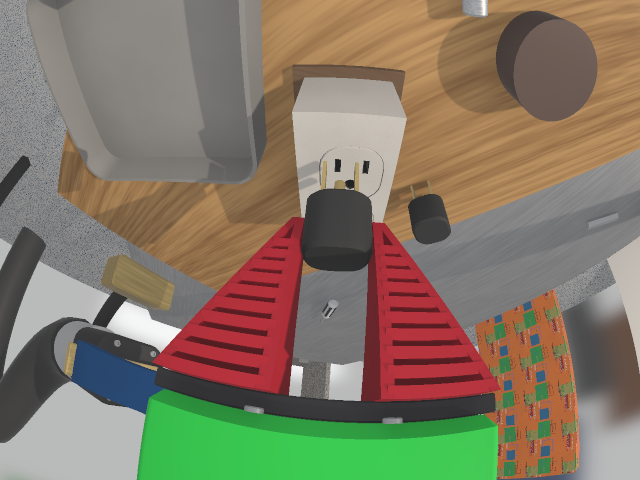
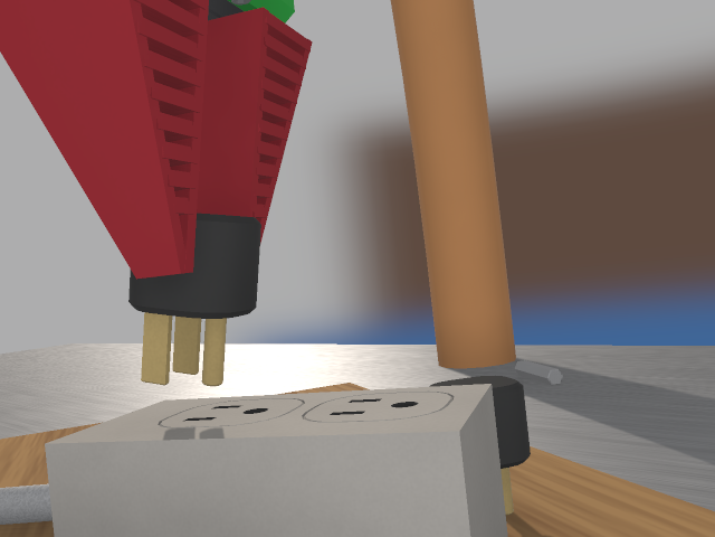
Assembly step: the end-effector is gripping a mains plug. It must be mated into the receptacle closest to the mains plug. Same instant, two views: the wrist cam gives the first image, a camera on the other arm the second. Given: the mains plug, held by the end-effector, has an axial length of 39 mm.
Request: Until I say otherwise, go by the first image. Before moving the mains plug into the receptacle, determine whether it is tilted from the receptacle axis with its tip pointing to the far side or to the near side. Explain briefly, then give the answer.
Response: Tip at (340, 174)
30 mm back along its center line: (337, 238)
If it were straight, that would be at (338, 230)
The difference has a component of 9.3 px to the far side
At about 1.69 px/mm, that's 9.3 / 1.69 = 5.5 mm
Its back end leans asin(5.5 / 30) = 11° that way, so its tip points to the near side
Final answer: near side

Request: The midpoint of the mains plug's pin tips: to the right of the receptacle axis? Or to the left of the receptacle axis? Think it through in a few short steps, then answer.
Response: Tip at (340, 174), receptacle at (351, 175)
Gap along the axis ≈ 8.6 mm
Pushed straight in, it lands at (340, 161)
Its miss has a component of 10.4 px left
Scale that way ≈ 2.2 px/mm
Offset = 10.4 / 2.2 = 4.7 mm
Final answer: left

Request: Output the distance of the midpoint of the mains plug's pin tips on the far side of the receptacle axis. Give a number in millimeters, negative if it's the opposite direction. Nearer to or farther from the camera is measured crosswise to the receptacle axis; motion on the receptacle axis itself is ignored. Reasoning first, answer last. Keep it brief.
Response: The first image: tip at (340, 174), receptacle at (351, 175)
The second image: tip at (189, 381), receptacle at (233, 412)
Let g be the gap along the axis, d the offset away from the first image's camera, and s the offset to the right in the first image
s ≈ -4.7 mm
In the first image it looks -0.4 mm out along the axis: 0.65 g + 0.76 d + 0.02 s = -0.4
In the second image it looks 8.4 mm out along the axis: 0.98 g - 0.08 d + 0.16 s = 8.4
Solving: g = 8.7 mm, d = -7.8 mm
Final answer: -7.8

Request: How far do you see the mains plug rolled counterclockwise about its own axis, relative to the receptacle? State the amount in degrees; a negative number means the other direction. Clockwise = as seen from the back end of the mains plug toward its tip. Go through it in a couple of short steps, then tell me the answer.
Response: Across its tip, its midline runs from (323, 173) to (357, 175)
Matched to the receptacle, that would run from (323, 173) to (357, 175)
So it's rolled about 0°
Final answer: 0
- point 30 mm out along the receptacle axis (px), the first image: (351, 225)
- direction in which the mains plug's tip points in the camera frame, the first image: [0.07, -0.90, 0.43]
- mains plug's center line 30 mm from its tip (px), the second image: (197, 251)
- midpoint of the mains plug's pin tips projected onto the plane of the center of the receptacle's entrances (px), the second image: (193, 418)
